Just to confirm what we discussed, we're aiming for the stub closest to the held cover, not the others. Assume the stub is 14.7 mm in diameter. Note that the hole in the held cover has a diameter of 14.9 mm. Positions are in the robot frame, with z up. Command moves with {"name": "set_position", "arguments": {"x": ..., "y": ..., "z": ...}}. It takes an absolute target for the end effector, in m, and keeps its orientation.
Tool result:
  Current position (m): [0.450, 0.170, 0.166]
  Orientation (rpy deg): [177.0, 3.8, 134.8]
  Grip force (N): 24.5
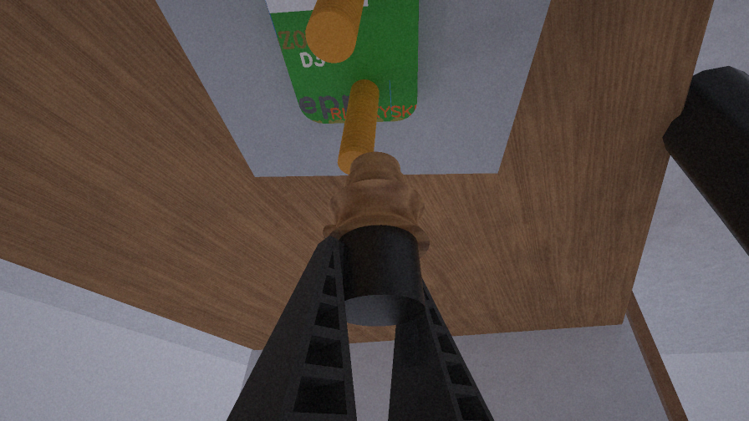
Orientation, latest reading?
[177.0, 3.8, 134.8]
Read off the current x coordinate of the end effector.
0.450
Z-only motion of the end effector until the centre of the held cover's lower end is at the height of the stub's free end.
{"name": "set_position", "arguments": {"x": 0.450, "y": 0.170, "z": 0.155}}
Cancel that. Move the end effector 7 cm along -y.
{"name": "set_position", "arguments": {"x": 0.450, "y": 0.100, "z": 0.166}}
